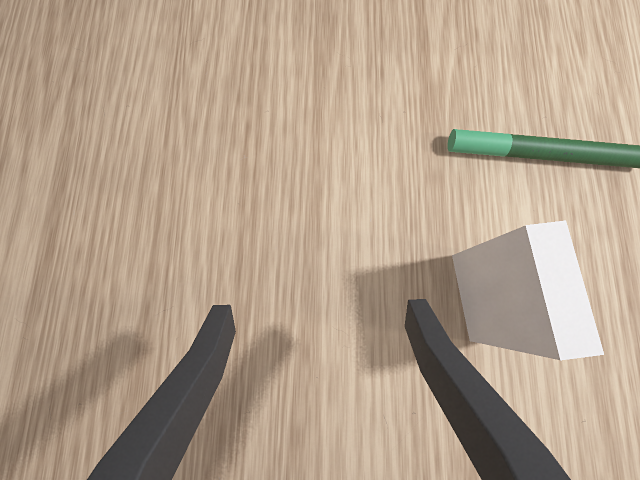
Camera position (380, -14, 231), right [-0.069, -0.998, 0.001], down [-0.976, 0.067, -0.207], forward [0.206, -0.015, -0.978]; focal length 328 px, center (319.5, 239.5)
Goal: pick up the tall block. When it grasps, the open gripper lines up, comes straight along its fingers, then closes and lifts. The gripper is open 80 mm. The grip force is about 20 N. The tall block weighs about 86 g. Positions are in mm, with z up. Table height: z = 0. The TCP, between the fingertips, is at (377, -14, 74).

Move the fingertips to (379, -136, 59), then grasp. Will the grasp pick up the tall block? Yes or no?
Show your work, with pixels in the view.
Open fingertips: (478, 296) and (632, 291)
Their height above the table: 59 mm
Way in: clear.
The fingers overlap it by 38 mm from their tips.
Width at the pads: 24 mm
Once gripped, the pads press on it head-on.
Weight: about 86 g
Center of mass: (508, 292)
The pads can hold that.
Answer: Yes

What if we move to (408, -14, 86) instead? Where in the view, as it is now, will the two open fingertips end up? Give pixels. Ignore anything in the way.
(225, 247) and (404, 242)

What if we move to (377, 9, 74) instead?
(183, 322) and (356, 317)

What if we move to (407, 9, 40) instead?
(208, 267) and (346, 263)

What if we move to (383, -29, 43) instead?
(275, 304) and (417, 300)

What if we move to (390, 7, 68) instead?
(192, 294) and (356, 290)

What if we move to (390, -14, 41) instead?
(248, 294) and (388, 290)
